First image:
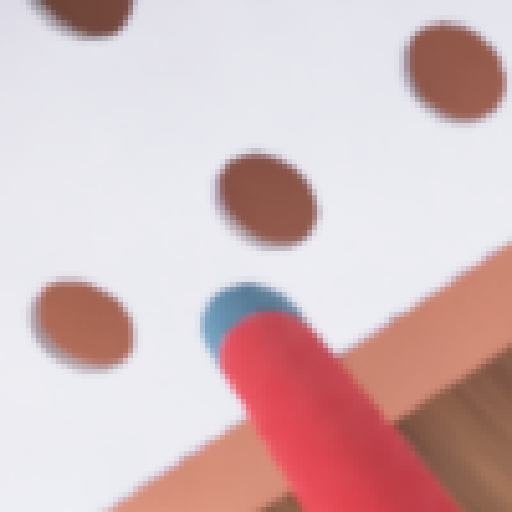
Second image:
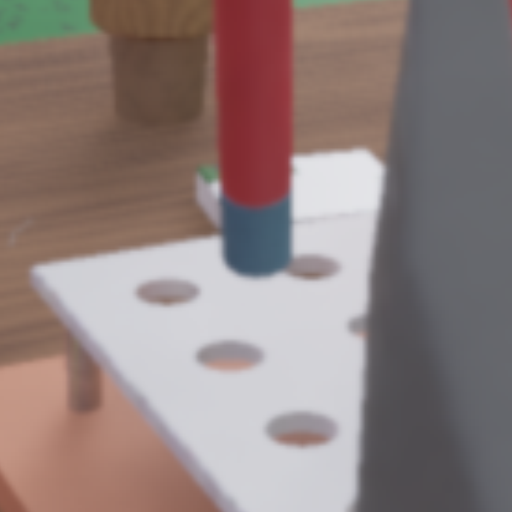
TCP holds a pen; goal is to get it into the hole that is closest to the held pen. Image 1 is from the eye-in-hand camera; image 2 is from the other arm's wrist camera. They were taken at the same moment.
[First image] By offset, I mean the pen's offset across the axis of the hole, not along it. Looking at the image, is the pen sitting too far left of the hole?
No
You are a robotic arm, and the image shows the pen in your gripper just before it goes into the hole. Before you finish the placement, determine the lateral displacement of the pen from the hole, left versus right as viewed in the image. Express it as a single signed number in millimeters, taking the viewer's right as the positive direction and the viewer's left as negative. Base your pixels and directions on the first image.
+2.7 mm
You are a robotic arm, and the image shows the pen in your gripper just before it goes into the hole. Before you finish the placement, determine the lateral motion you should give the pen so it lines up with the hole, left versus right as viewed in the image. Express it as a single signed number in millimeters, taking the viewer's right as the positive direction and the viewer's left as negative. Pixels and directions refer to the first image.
-2.7 mm
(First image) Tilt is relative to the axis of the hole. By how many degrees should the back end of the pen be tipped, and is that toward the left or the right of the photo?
22°, toward the left.
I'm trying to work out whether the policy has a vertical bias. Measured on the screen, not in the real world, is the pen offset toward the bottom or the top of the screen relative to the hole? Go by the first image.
Bottom
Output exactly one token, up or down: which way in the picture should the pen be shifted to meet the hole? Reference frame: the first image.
up
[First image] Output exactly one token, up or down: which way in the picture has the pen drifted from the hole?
down
